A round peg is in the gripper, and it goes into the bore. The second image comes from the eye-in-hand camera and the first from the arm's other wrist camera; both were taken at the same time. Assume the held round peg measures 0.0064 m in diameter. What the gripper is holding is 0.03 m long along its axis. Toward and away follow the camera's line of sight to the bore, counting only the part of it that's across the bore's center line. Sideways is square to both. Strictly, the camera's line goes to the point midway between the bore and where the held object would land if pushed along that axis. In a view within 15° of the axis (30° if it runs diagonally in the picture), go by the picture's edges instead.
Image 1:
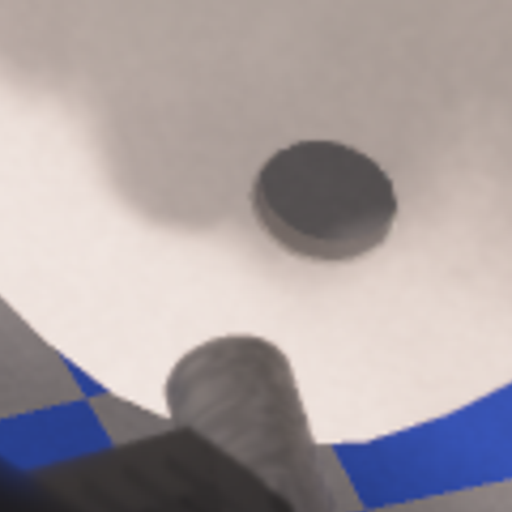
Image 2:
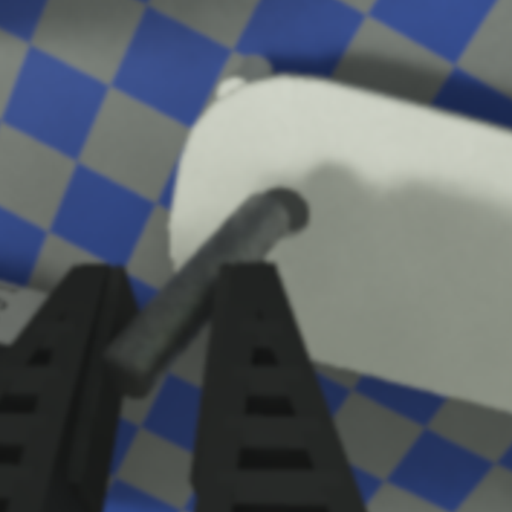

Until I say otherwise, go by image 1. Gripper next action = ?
Swing the round peg's back end 22° left, pivoting on its tip. Shift the round peg 0.0023 m right and 0.0041 m towards the camera. Then push it straight in.
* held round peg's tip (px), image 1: (228, 384)
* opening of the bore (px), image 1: (324, 204)
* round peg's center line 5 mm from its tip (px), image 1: (248, 454)
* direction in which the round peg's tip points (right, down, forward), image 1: [-0.20, -0.75, 0.63]
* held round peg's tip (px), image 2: (266, 215)
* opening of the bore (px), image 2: (281, 213)
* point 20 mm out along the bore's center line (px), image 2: (248, 288)
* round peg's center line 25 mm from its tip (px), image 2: (148, 347)
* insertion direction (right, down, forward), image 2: [0.08, -0.55, 0.83]
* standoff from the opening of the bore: 0.0106 m
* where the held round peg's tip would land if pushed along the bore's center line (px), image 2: (283, 180)
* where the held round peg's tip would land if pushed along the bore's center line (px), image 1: (264, 254)
